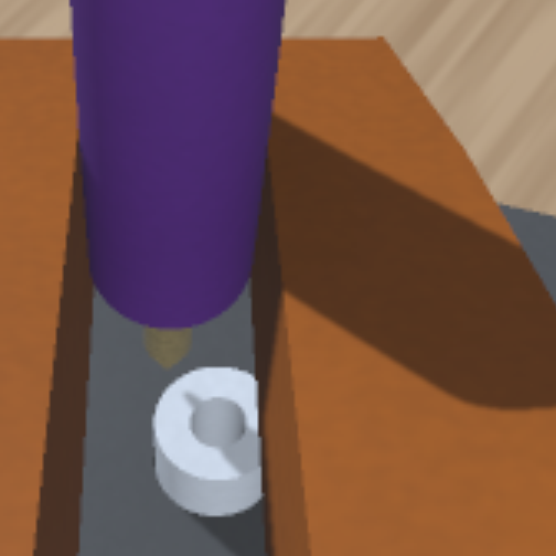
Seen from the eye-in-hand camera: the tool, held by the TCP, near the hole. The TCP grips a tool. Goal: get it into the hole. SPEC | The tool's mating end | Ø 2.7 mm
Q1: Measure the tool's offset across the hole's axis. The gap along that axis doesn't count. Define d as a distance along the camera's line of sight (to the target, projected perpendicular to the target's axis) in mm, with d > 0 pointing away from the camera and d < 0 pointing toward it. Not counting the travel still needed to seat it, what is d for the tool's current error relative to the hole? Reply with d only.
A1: 2.9
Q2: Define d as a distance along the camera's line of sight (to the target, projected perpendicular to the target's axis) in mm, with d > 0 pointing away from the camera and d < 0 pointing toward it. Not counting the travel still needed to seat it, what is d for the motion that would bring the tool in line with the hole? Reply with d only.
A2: -2.9
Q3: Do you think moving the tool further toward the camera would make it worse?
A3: No
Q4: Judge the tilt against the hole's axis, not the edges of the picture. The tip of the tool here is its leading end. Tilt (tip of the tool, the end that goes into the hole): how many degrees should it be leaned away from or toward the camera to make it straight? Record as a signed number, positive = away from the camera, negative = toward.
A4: -3°
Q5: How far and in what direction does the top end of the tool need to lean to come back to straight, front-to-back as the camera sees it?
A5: 3° away from the camera
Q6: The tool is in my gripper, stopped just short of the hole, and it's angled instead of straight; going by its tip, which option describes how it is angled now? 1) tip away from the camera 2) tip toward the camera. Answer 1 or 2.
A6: 1
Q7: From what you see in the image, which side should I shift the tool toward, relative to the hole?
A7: The right
